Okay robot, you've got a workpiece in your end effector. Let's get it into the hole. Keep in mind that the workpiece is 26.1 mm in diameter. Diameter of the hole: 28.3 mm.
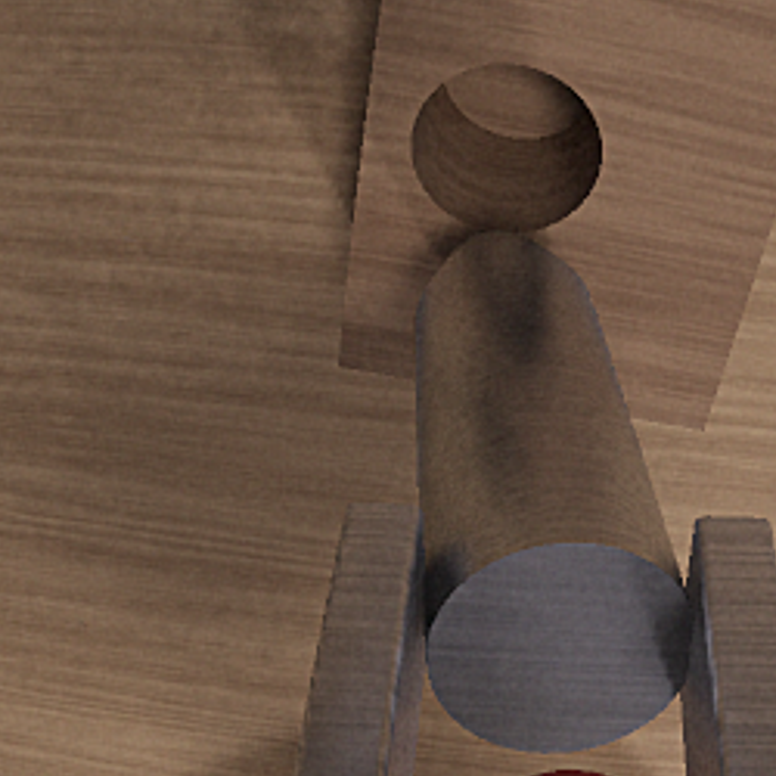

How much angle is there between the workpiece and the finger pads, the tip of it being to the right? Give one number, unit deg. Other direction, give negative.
-7
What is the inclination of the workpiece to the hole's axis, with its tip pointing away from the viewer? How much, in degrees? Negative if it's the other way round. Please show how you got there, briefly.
Tip at (497, 284)
50 mm back along its center line: (526, 451)
If it were straight, that would be at (462, 507)
The difference has a component of 58.2 px toward the viewer
At about 6.15 px/mm, that's 58.2 / 6.15 = 9.5 mm
Its back end leans asin(9.5 / 50) = 11° that way, so its tip points away from the viewer
So: 11
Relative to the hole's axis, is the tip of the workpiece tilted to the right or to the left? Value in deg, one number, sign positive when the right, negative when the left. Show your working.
Tip at (497, 284)
50 mm back along its center line: (526, 451)
If it were straight, that would be at (462, 507)
The difference has a component of 53.5 px to the right
At about 8.27 px/mm, that's 53.5 / 8.27 = 6.5 mm
Its back end leans asin(6.5 / 50) = 7° that way, so its tip points to the left
So: -7
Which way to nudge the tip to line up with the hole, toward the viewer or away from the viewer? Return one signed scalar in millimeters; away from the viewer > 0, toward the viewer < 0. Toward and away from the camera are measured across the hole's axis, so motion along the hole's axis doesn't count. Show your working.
Tip at (497, 284), hole at (506, 151)
Gap along the axis ≈ 3.8 mm
Pushed straight in, it lands at (500, 271)
Its miss has a component of 119.5 px away from the viewer
Scale that way ≈ 5.71 px/mm
Offset = 119.5 / 5.71 = 20.9 mm
So: -20.9
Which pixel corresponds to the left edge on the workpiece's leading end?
(440, 277)
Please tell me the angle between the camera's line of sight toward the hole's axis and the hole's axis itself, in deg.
28
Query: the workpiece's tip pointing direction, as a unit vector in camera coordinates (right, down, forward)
[-0.15, -0.53, 0.84]
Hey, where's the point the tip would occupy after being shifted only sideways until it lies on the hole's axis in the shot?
(503, 163)
